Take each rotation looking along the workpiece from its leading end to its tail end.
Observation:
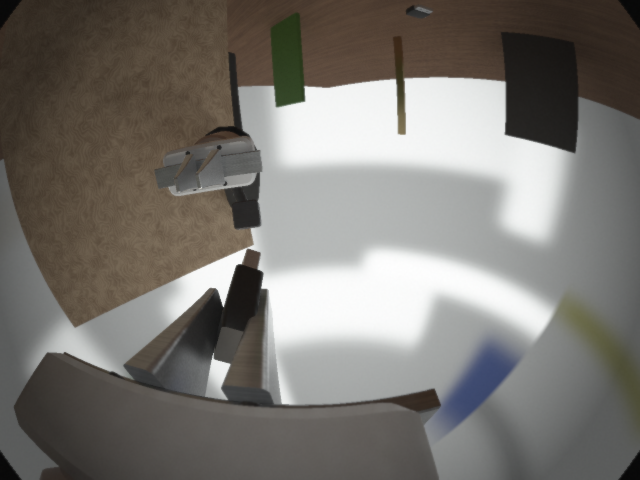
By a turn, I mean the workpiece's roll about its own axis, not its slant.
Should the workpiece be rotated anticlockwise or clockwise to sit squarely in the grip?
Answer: clockwise
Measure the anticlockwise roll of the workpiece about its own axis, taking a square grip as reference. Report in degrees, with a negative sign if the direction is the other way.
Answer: 26
